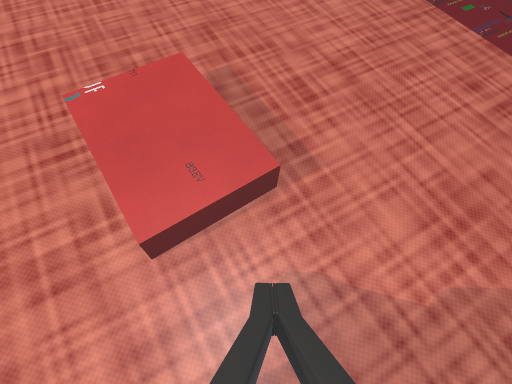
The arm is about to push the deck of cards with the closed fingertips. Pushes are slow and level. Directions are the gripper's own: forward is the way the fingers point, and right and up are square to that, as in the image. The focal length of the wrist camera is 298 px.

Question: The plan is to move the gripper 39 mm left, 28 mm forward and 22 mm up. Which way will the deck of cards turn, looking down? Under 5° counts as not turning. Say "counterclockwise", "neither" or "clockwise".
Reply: clockwise

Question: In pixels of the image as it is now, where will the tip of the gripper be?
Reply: [179, 205]
